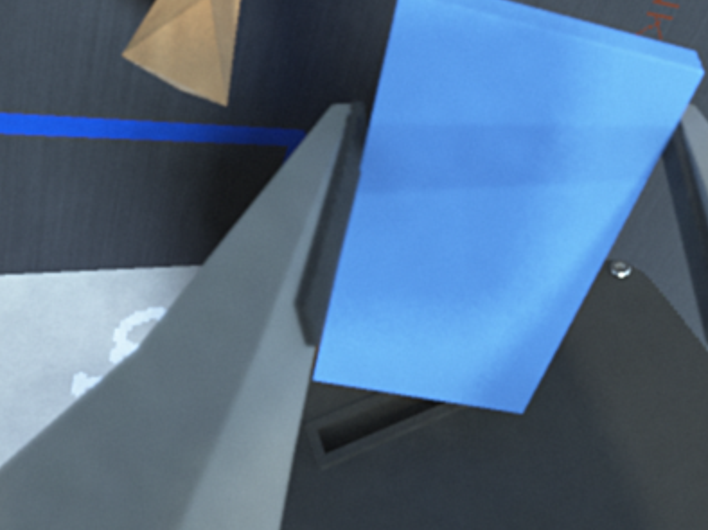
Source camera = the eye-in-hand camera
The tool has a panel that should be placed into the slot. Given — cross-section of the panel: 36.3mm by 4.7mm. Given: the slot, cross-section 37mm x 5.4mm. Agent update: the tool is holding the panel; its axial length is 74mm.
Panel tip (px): [421, 385]
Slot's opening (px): [418, 400]
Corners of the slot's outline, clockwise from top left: [316, 428], [501, 352], [513, 373], [325, 454]
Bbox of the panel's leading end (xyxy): [312, 356, 521, 413]
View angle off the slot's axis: 31 degrees
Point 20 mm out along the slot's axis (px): [410, 337]
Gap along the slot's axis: 11.7 mm
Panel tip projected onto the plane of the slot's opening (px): [425, 420]
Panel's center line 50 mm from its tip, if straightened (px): [398, 175]
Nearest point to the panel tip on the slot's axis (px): [414, 365]
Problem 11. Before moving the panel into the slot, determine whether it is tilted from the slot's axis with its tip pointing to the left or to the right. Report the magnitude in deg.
Left, 16 degrees
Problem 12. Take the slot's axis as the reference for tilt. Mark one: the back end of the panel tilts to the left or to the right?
right
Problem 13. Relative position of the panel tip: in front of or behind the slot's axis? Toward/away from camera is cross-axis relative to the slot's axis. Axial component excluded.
In front
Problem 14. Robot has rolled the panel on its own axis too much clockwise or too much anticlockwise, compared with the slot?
clockwise
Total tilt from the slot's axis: 16 degrees
